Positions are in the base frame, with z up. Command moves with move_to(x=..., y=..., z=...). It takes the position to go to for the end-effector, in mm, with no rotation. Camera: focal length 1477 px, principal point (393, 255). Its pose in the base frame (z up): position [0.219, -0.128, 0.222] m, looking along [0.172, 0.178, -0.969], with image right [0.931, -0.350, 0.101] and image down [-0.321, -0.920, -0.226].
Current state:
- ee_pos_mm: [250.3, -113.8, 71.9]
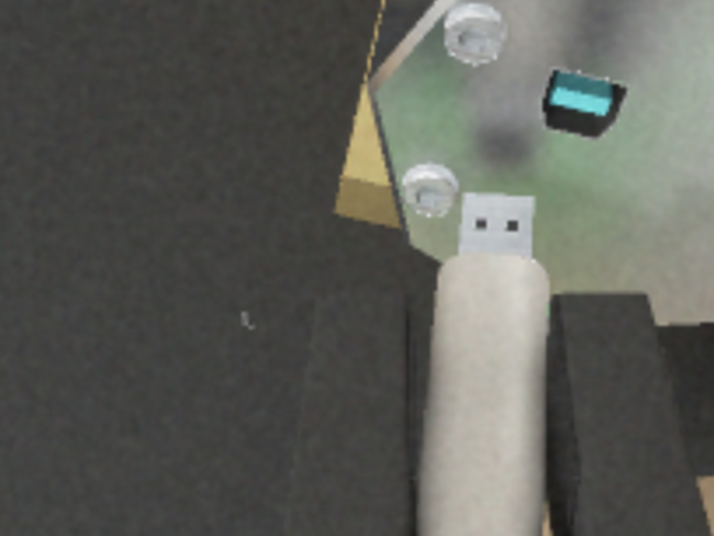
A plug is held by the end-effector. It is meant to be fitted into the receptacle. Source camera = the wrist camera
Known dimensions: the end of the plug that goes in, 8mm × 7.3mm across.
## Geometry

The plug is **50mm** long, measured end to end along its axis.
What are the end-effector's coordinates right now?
[250.3, -113.8, 71.9]
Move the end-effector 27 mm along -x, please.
move_to(x=223.3, y=-113.8, z=71.9)
